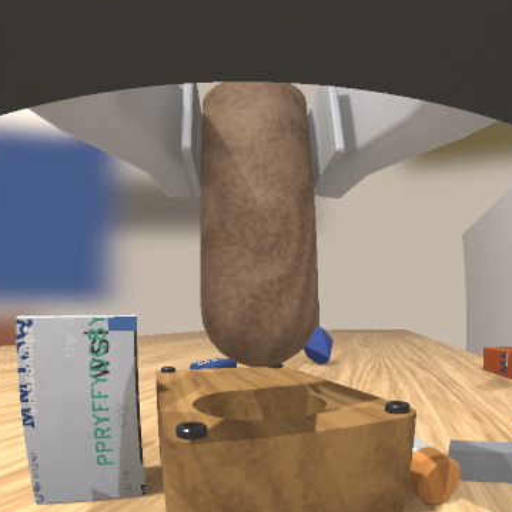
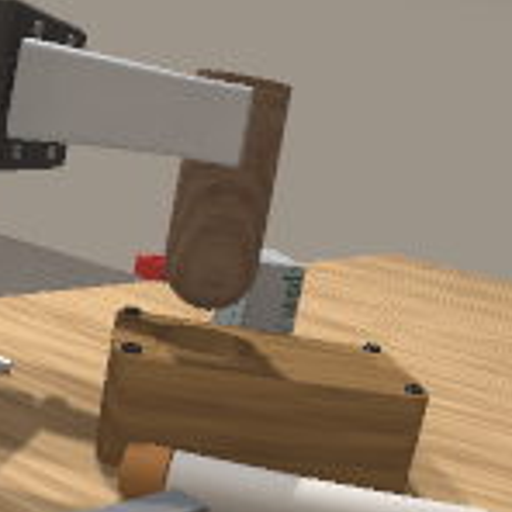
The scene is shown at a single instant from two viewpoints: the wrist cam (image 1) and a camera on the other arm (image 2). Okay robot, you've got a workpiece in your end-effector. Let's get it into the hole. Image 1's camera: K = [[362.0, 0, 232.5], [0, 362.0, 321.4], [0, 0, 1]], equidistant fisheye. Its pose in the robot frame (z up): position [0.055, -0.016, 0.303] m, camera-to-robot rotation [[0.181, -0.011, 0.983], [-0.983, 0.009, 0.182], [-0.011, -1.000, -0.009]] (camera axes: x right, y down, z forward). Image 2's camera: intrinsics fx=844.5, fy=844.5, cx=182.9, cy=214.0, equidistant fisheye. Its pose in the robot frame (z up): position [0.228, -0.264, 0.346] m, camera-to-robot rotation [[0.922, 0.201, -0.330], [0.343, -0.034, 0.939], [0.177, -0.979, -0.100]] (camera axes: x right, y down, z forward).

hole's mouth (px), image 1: (259, 402)
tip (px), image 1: (260, 365)
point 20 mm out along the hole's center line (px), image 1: (259, 328)
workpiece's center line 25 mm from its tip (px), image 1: (259, 270)
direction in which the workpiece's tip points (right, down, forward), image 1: [0.01, 1.00, 0.01]
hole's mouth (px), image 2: (202, 339)
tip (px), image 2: (202, 308)
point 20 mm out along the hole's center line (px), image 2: (213, 280)
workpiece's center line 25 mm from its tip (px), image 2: (216, 233)
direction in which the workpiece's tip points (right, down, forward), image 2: [-0.18, 0.98, 0.10]
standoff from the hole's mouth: 10.3 mm
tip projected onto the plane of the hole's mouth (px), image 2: (196, 338)
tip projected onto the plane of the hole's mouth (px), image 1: (260, 403)
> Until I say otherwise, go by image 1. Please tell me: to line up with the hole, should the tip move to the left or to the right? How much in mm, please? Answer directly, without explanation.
0.2 mm left
